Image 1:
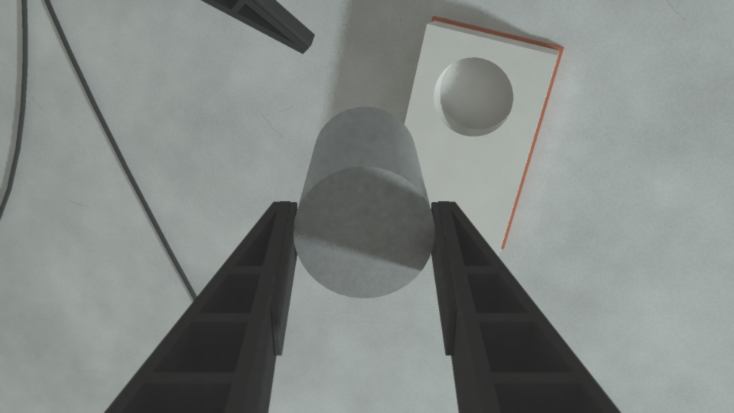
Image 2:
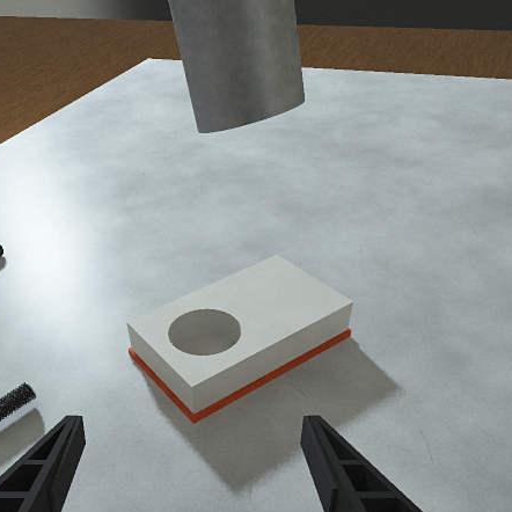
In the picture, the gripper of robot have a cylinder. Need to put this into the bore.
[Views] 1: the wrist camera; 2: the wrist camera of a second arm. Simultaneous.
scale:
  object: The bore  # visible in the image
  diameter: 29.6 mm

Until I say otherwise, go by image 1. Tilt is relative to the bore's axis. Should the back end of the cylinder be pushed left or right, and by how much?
Left, 16.3°
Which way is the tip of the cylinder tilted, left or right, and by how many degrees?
Left, 16.3 degrees
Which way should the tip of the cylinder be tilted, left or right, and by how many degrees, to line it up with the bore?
Right, 16.3 degrees
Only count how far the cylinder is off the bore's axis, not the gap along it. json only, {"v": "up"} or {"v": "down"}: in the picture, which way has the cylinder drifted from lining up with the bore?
{"v": "down"}
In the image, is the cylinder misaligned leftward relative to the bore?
Yes
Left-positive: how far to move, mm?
-18 mm
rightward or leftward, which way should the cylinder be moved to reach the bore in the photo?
rightward
